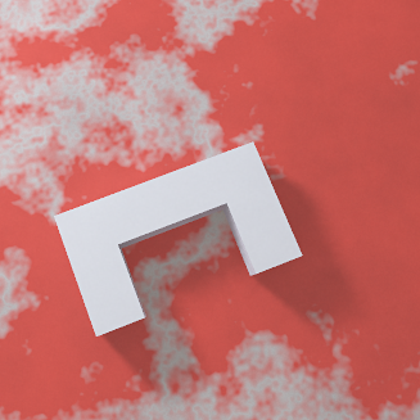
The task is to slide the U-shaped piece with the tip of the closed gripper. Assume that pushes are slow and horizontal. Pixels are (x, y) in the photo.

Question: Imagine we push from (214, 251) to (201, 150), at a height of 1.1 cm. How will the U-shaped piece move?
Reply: It slides, and turns counterclockwise by about 30° (seen from above).
